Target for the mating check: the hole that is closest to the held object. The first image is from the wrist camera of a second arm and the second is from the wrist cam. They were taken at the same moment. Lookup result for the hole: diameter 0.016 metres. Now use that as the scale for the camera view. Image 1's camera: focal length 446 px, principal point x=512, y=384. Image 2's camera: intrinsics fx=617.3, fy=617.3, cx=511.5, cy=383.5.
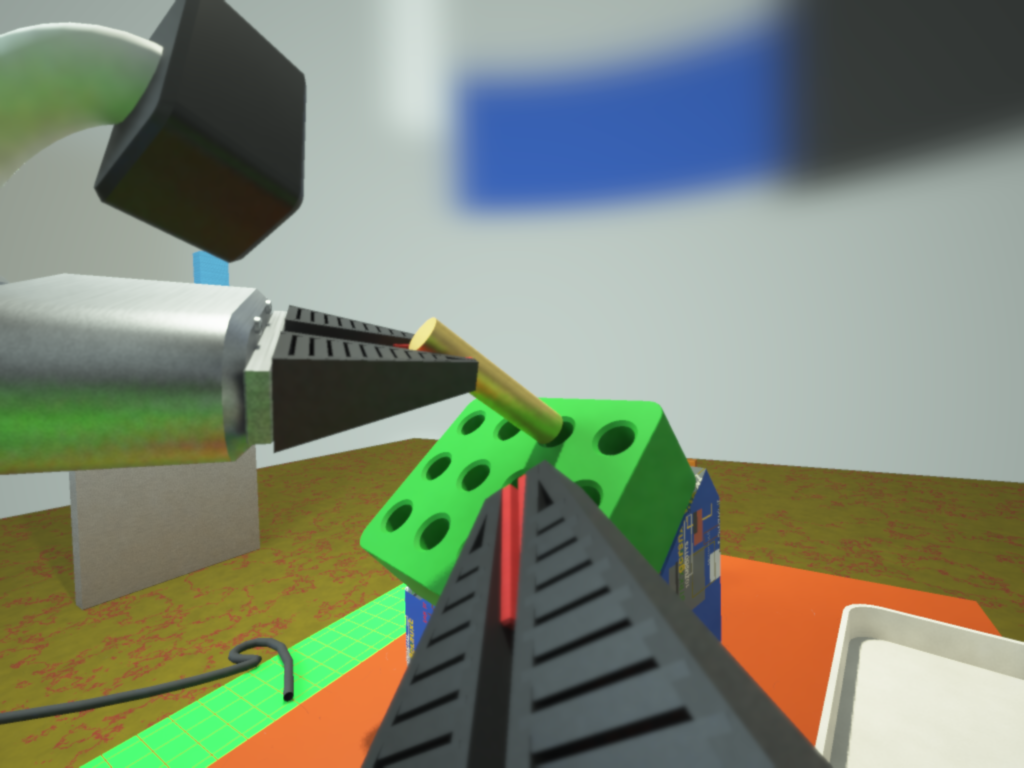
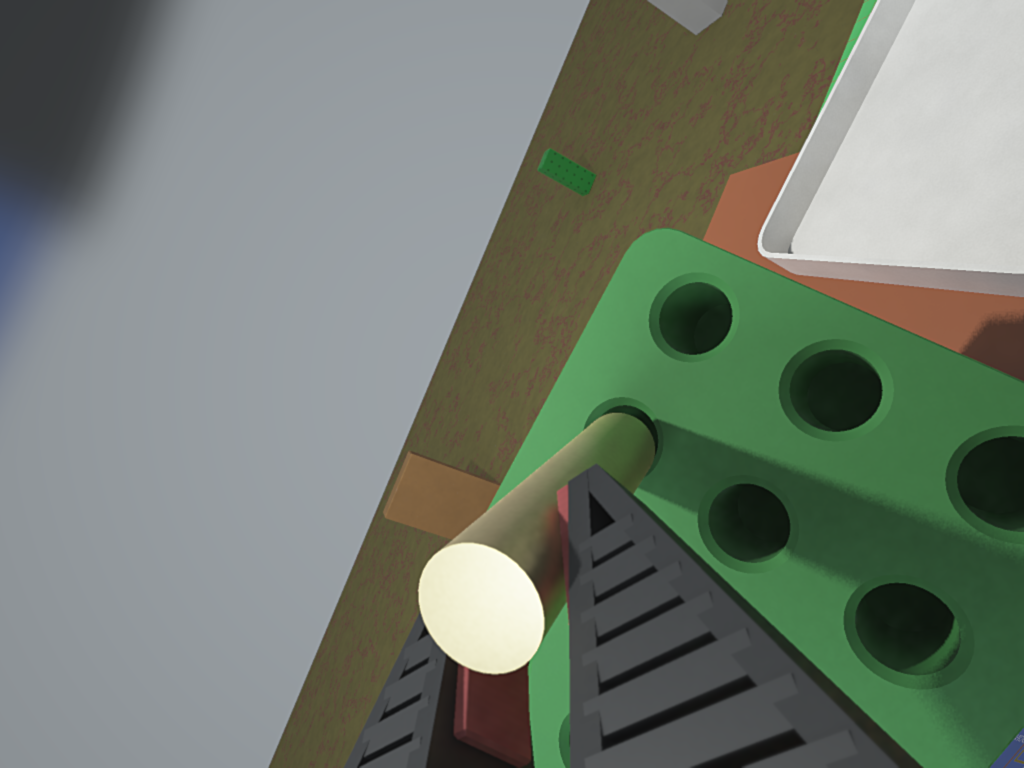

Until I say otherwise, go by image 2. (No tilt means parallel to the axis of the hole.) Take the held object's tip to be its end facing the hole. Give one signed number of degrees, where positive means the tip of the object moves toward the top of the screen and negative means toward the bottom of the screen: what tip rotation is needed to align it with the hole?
-13.7
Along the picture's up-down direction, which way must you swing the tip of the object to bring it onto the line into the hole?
Downward
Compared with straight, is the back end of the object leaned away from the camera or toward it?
Toward the camera
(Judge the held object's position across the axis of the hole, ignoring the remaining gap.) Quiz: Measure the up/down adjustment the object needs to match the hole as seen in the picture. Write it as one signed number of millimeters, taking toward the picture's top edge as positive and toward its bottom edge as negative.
+1.7 mm
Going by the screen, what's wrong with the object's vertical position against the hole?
It's low
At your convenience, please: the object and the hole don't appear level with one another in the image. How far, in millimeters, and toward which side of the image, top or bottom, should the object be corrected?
Toward the top, 1.7 mm
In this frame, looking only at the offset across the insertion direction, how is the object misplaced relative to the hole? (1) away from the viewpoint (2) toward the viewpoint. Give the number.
2
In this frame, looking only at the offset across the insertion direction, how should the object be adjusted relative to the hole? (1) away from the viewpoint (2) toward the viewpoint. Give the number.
1
